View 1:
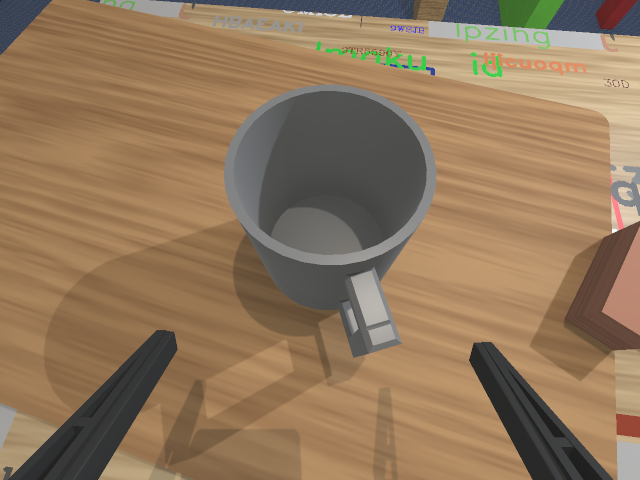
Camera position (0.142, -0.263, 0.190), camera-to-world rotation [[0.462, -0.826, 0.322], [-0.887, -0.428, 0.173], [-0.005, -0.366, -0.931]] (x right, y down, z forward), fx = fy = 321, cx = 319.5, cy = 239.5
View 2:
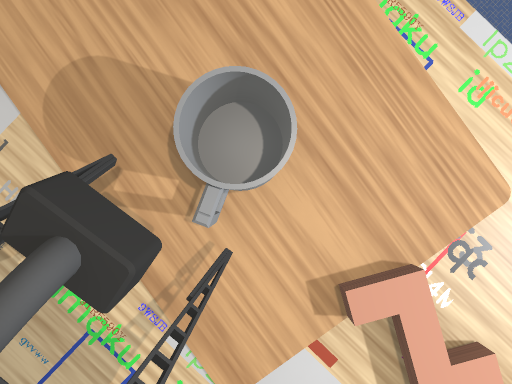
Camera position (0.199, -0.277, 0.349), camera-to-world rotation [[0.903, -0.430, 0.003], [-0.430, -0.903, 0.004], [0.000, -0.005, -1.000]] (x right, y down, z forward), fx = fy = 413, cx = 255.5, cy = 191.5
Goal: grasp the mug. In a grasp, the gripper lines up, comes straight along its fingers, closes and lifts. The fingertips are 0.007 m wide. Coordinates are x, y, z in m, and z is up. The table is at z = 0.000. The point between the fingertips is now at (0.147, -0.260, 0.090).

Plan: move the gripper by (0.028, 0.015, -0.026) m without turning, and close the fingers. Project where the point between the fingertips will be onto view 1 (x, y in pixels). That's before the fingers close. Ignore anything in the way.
(321, 267)

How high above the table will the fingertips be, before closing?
0.064 m

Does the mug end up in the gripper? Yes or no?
Yes
